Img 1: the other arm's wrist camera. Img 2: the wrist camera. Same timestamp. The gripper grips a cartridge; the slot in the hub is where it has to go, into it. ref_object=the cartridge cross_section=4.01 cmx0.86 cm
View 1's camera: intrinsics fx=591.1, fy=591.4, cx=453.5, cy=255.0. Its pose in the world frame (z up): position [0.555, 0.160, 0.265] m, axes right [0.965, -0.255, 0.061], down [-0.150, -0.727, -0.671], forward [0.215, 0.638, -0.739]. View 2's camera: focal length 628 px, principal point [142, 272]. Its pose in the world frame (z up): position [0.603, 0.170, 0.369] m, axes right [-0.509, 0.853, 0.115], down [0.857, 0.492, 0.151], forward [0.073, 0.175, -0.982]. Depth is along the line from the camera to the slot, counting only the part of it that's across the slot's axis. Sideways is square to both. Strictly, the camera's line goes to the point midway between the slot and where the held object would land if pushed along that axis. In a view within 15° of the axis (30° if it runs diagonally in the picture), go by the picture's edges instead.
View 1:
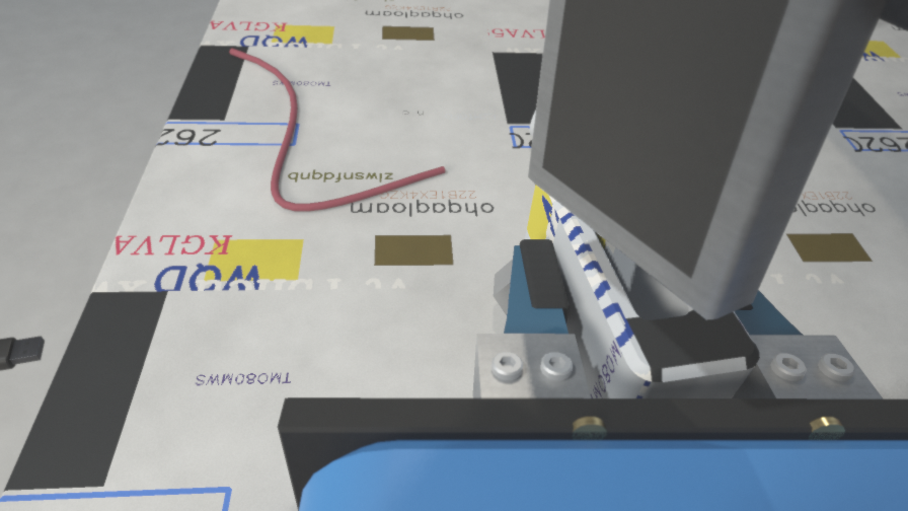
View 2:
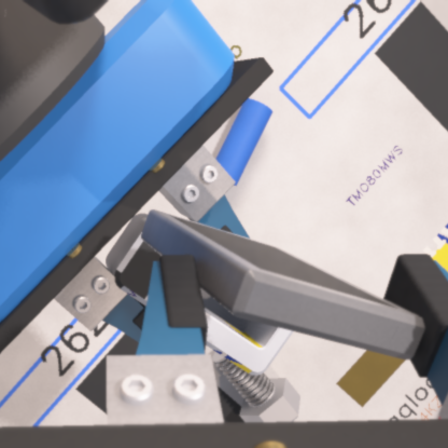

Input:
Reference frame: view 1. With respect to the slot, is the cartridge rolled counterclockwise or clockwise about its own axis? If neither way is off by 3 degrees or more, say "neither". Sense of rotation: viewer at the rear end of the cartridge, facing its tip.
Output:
Counterclockwise

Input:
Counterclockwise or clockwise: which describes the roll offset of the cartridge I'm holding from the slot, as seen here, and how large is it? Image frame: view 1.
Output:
Counterclockwise, 17°.

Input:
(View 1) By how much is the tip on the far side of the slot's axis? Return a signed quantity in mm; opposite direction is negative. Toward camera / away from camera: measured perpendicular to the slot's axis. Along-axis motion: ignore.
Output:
-22.3

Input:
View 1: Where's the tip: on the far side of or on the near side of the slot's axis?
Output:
Near side

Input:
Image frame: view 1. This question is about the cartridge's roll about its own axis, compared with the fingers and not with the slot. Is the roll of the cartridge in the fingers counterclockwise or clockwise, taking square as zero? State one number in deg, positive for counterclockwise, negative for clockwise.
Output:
-18

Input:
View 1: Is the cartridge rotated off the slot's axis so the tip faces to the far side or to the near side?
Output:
Near side

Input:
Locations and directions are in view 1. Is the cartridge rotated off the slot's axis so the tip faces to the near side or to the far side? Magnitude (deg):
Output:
Near side, 8 degrees
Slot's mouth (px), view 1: [621, 233]
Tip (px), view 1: [623, 237]
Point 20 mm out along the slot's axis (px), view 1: [652, 149]
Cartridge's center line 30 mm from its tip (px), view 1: [674, 31]
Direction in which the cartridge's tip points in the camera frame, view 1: [-0.03, 0.80, 0.60]
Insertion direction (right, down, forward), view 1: [-0.06, 0.69, 0.72]
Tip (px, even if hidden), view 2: [210, 242]
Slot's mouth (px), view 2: [220, 302]
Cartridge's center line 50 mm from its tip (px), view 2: [303, 298]
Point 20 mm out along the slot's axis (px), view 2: [238, 318]
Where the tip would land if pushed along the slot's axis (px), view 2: [195, 235]
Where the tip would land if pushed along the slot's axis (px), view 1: [595, 313]

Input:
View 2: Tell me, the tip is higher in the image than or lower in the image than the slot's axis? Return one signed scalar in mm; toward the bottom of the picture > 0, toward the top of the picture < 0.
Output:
-20.8
